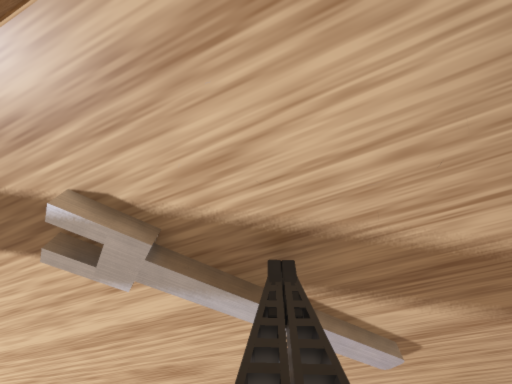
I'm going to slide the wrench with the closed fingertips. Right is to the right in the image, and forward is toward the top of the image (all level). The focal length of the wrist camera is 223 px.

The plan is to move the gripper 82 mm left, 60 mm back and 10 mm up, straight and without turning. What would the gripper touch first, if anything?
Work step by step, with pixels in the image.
Path of the gripper's tip: (280, 265) to (164, 329)
Height above the table: 9 mm to 19 mm
After 30 mm, a finger hits the wrench at (231, 293).
Answer: The wrench

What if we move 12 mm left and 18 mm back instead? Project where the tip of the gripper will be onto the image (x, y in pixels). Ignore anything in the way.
(260, 284)

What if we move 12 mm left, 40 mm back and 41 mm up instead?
(260, 373)
